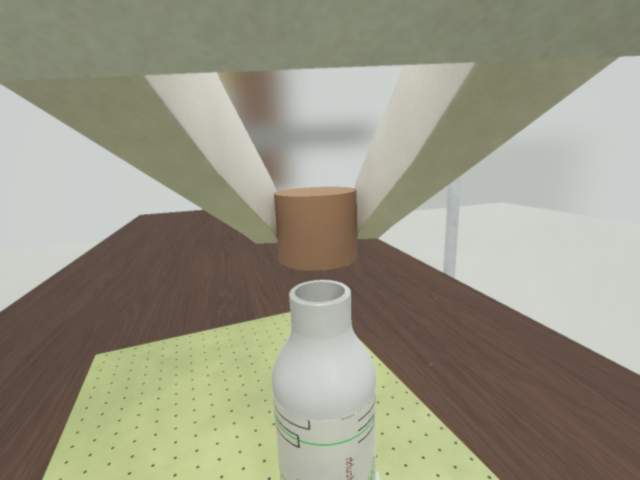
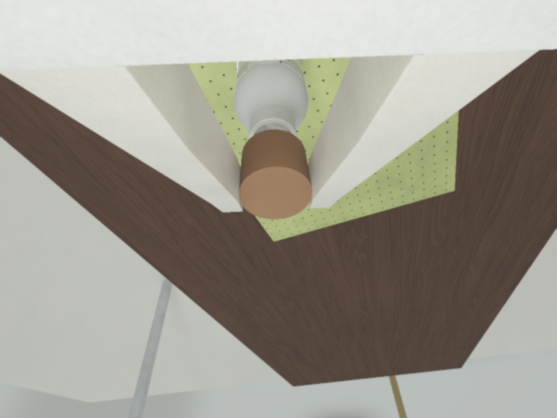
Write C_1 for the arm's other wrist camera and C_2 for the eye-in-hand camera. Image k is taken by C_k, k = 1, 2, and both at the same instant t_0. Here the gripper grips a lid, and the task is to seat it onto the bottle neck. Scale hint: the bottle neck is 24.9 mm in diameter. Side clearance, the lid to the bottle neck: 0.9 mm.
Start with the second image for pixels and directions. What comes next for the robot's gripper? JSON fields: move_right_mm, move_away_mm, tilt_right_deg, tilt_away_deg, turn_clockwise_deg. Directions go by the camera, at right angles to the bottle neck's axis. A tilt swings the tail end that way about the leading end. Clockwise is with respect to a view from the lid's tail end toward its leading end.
{"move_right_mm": 0.0, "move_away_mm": 0.2, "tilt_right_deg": 0, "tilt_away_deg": 0, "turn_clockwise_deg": 0}
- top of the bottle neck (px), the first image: [319, 291]
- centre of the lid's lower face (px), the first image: [318, 257]
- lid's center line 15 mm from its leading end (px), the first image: [316, 220]
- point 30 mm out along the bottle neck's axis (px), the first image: [316, 218]
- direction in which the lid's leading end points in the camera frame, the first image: [0.04, 0.97, 0.25]
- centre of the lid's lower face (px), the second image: [273, 157]
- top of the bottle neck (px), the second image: [273, 140]
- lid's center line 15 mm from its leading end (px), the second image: [274, 177]
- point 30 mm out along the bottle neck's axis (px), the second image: [274, 179]
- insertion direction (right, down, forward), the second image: [-0.04, -0.73, 0.68]
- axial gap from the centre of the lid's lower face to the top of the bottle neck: 14 mm
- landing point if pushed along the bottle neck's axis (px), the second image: [273, 140]
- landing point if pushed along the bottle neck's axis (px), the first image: [319, 291]
